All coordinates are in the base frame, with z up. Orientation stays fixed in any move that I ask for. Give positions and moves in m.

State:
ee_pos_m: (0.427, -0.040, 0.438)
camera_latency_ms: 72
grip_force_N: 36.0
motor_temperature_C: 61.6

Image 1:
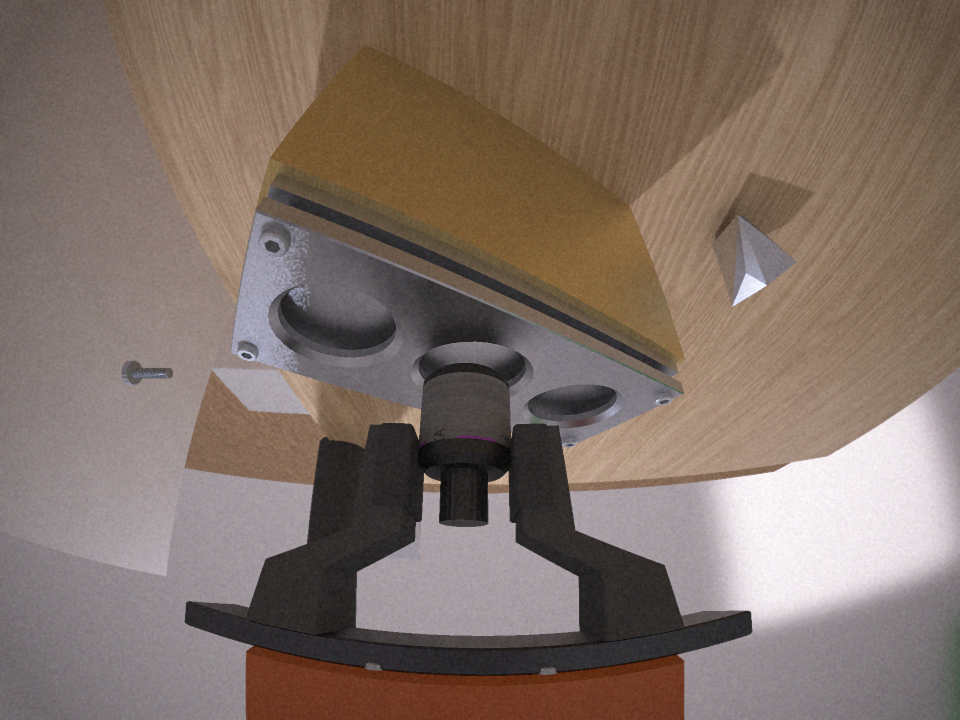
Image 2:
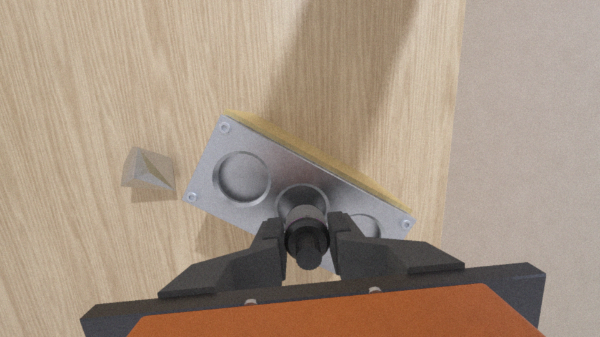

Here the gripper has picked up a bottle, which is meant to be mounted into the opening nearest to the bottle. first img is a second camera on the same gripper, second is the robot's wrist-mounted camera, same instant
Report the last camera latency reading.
72 ms
